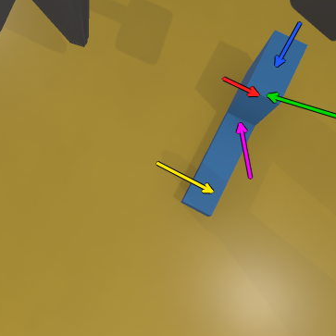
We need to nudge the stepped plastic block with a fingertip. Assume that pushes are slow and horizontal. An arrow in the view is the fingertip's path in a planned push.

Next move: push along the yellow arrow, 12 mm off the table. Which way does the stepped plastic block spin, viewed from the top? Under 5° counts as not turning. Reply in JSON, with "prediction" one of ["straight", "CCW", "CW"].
{"prediction": "CCW"}
